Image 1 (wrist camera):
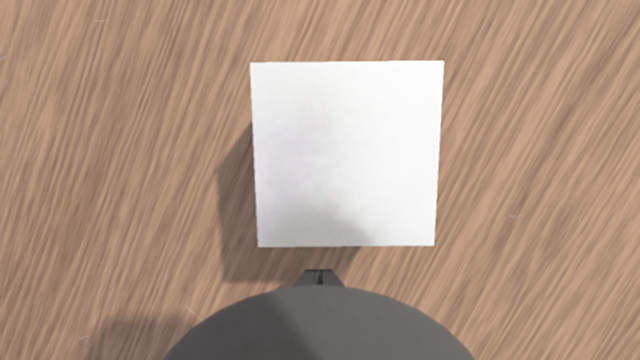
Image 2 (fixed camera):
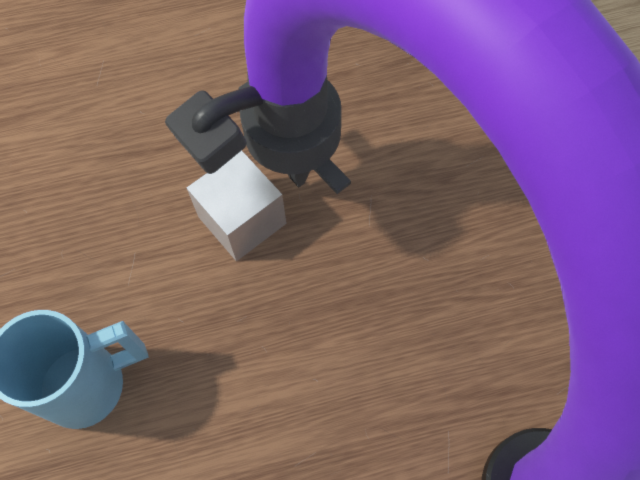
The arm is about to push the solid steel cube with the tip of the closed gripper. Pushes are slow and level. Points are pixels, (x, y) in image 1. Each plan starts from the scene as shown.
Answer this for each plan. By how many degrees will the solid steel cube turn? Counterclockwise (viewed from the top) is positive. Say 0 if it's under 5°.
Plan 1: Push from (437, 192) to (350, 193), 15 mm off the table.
-25
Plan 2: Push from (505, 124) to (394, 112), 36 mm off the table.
10
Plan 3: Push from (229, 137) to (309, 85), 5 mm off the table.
-33
